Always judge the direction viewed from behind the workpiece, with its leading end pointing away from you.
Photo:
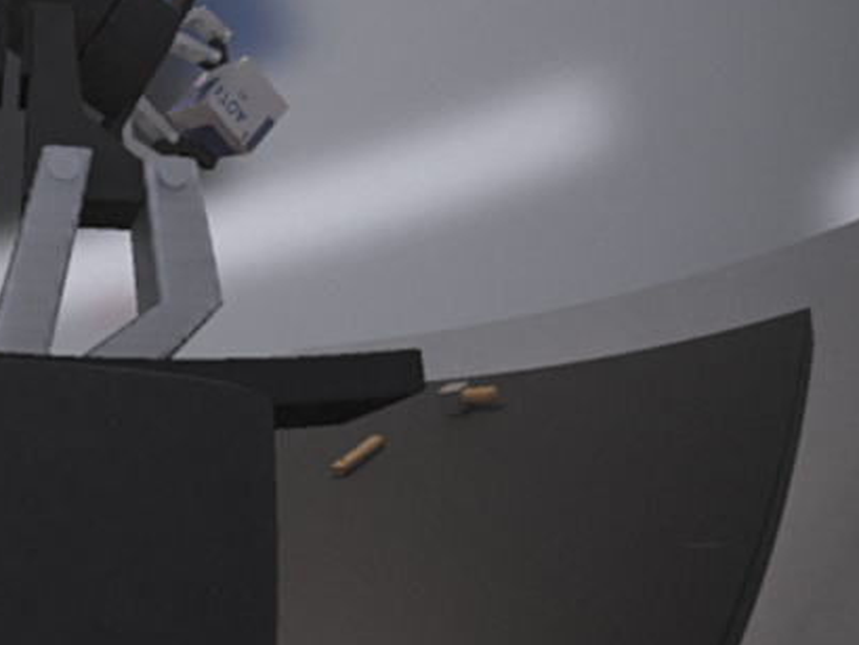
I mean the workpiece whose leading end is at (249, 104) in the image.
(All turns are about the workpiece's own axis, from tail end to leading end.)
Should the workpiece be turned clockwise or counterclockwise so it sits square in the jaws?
Clockwise

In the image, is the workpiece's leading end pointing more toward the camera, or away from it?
Toward

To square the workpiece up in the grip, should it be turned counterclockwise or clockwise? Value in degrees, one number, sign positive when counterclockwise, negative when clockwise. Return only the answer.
-14
